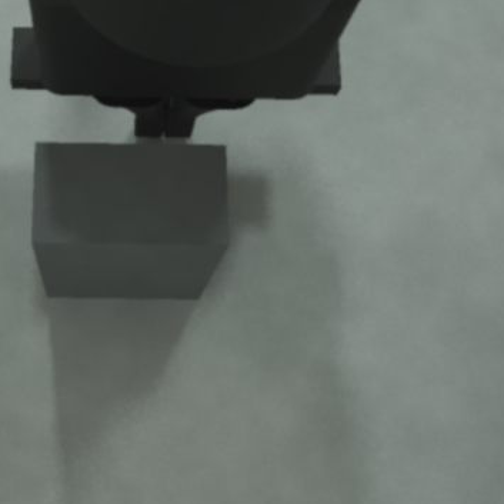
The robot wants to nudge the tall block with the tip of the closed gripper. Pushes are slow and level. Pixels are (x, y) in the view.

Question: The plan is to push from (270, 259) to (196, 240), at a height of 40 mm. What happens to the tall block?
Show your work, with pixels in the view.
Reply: In the view, it goes mostly left.
The center of mass is at (126, 230). Projected to the push's height, it's at (126, 224).
The push's line passes through the center of mass.
Pushing left, through the center of mass, slides it with almost no turn.
Answer: It slides along with almost no turn.
